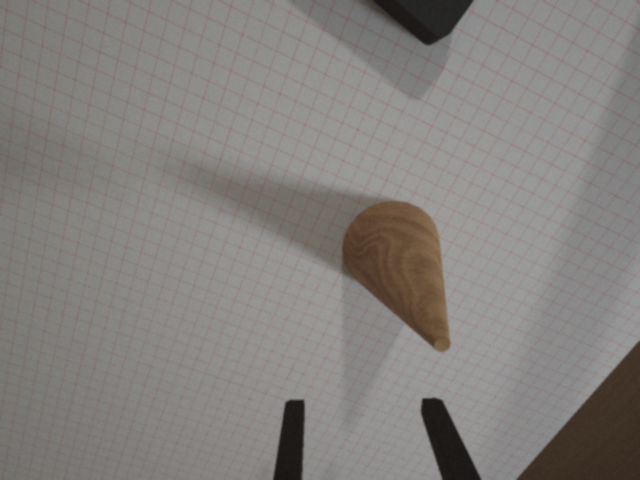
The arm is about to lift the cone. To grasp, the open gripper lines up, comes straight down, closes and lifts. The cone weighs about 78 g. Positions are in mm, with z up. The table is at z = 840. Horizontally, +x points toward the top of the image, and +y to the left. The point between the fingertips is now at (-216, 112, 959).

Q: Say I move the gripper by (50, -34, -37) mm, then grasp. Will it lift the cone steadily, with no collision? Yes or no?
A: No

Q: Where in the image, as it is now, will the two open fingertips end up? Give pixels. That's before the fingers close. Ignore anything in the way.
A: (386, 244) and (488, 243)
